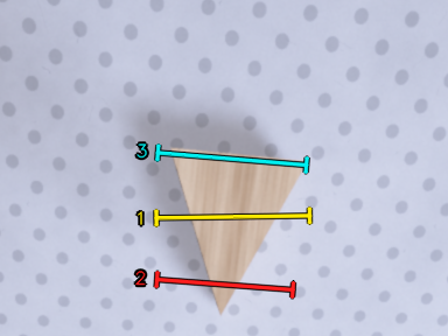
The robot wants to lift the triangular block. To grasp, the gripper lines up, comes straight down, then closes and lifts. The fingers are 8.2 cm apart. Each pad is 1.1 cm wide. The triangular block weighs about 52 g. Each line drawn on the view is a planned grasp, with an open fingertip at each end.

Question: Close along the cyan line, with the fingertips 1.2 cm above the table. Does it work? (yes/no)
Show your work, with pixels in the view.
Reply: Open fingertips: (157, 152) and (306, 165)
Way in: clear.
The fingers overlap it by 1.8 cm from their tips.
Width at the pads: 6.9 cm
Once gripped, the pads press on it head-on.
Weight: about 52 g
Center of mass: (229, 213), 2.7 cm horizontally from the middle of where it's gripped
The pads can hold that.
Answer: yes
